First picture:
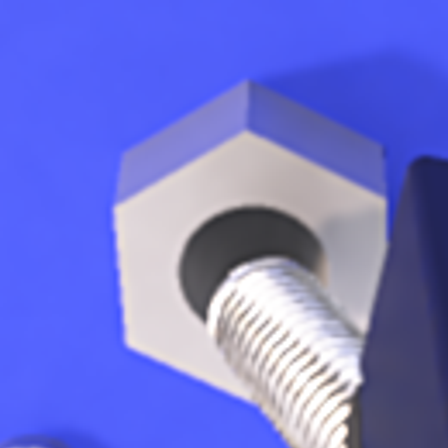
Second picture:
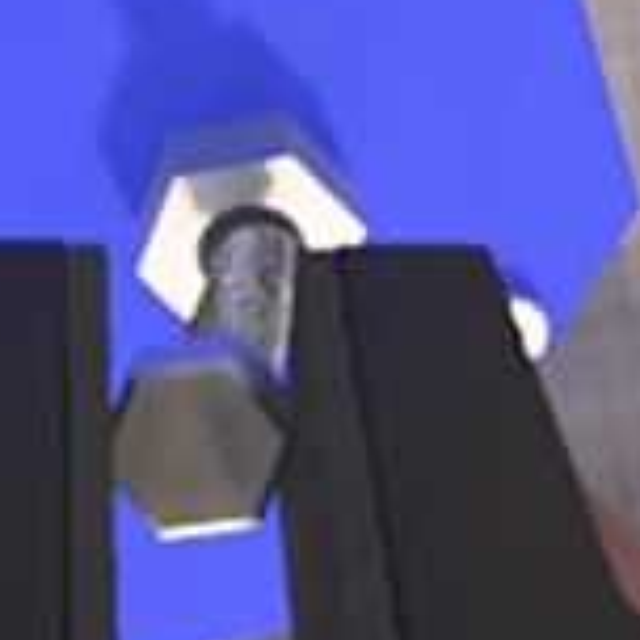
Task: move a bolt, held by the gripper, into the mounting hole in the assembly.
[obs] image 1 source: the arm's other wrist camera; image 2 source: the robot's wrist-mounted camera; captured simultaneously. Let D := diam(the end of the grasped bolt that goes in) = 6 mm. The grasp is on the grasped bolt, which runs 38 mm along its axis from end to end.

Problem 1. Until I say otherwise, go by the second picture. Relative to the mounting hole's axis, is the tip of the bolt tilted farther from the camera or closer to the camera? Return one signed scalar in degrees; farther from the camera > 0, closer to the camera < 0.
18
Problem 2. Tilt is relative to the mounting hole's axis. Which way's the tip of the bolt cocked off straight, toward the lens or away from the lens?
Away
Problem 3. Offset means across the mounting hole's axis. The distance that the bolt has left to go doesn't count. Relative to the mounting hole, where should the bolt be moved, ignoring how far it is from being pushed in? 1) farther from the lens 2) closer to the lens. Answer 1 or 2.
1
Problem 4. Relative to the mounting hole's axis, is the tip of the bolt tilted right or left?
Right
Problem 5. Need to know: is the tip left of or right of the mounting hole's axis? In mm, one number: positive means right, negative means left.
0.5
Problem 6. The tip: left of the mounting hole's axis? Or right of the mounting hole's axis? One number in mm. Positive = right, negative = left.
0.5
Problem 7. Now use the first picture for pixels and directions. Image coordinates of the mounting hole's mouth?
(253, 274)
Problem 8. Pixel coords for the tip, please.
(265, 313)
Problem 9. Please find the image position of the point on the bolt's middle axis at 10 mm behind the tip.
(331, 394)
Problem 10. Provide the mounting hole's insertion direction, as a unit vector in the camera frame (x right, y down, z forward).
[0.00, -0.59, 0.81]
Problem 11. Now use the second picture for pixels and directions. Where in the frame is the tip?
(260, 267)
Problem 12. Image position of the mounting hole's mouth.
(251, 252)
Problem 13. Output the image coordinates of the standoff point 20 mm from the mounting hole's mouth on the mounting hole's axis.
(271, 423)
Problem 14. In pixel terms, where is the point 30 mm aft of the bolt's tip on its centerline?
(211, 403)
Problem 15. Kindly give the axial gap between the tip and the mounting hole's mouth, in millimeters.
3.1 mm
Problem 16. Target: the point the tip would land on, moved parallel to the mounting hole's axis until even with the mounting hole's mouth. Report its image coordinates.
(257, 243)
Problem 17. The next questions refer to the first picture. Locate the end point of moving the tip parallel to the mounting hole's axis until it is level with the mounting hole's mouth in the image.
(266, 283)
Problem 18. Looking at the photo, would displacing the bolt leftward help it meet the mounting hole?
Yes
